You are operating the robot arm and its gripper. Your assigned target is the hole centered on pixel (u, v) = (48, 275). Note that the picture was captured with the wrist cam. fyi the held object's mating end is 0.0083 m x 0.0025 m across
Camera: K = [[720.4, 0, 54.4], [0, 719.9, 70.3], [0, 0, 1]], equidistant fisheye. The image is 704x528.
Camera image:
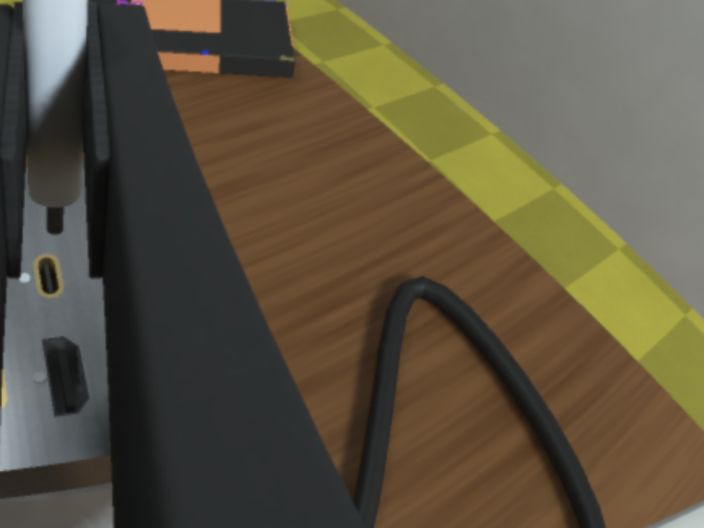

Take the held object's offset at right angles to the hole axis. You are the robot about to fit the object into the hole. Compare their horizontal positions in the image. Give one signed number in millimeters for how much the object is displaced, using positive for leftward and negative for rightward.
-2 mm
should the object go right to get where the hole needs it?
no
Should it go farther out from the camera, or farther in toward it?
Farther out from the camera, 11 mm.
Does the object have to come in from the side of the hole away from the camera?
No
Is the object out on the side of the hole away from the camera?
No
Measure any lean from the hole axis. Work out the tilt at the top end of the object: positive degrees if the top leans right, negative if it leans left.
+3°
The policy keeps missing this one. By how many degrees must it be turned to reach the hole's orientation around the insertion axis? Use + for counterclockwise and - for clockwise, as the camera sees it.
8°
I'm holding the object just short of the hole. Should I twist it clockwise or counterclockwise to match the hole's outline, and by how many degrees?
Counterclockwise, 8 degrees.
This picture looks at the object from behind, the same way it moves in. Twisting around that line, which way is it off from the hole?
Clockwise.
